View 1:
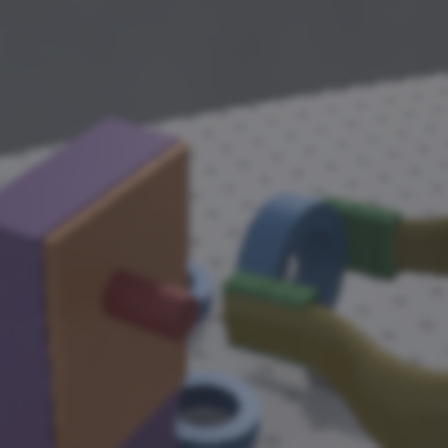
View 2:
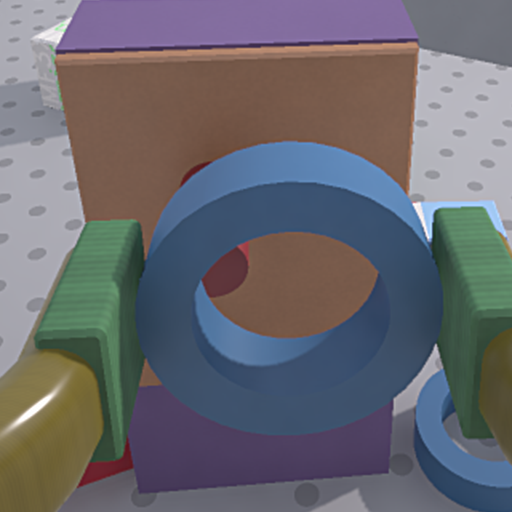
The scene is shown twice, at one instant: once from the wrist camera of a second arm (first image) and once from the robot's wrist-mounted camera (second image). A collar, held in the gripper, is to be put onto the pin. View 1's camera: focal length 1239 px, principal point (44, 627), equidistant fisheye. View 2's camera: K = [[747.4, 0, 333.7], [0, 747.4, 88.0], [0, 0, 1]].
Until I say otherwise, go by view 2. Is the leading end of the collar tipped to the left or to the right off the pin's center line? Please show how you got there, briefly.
Leading end at (290, 265)
10 mm back along its center line: (291, 323)
If it were straight, that would be at (294, 333)
The difference has a component of 3.0 px to the left
At about 9.87 px/mm, that's 3.0 / 9.87 = 0.3 mm
Its rear end leans asin(0.3 / 10) = 2° that way, so its leading end points to the right
Final answer: right

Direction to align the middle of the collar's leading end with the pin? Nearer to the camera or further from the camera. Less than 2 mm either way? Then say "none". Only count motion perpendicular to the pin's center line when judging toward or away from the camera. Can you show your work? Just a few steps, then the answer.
View 2: leading end at (290, 265), pin at (208, 268)
View 1: leading end at (272, 267), pin at (186, 318)
Let g be the gap along the axis, d the offset away from view 2's camera, and s the offset to the right in view 2
s ≈ 10.0 mm
In view 2 it looks -0.6 mm out along the axis: 0.67 g + 0.74 d - 0.05 s = -0.6
In view 1 it looks -15.9 mm across the axis (down is positive): 0.82 d - 0.58 s = -15.9
Solving: g = 13.5 mm, d = -12.3 mm
Final answer: further

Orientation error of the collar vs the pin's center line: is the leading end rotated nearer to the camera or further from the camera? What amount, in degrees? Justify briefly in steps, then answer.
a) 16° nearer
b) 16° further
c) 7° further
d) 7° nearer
If it were straight, the collar would be seen about 42° from end-on
It's seen about 35° from end-on
Its rear end leans 42 - 35 = 7° nearer to the camera, so its leading end points further from the camera
Final answer: c
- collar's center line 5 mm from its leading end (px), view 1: (293, 272)
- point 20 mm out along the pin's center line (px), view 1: (271, 350)
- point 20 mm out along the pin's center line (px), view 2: (199, 390)
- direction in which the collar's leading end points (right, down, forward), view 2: [-0.07, -0.36, 0.93]
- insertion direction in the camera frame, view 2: [-0.09, -0.48, 0.87]
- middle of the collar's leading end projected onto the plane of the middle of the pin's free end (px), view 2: (285, 193)
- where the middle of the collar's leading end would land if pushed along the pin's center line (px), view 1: (214, 248)

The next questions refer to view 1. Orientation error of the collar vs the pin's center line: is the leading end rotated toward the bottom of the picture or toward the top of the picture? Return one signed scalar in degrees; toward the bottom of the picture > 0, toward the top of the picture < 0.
5

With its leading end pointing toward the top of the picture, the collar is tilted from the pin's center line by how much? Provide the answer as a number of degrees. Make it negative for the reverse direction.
-5
